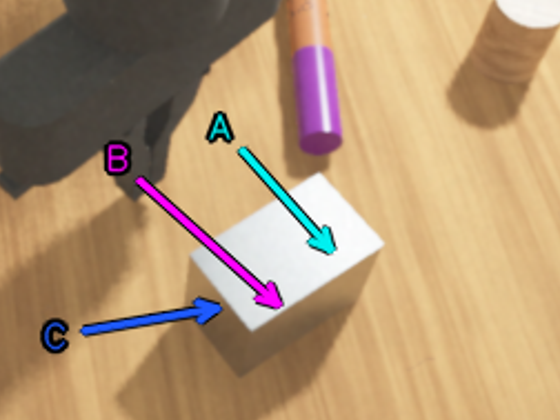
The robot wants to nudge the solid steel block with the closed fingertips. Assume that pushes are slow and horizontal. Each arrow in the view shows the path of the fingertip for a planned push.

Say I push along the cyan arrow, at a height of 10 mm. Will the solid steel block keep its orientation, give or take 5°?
No.
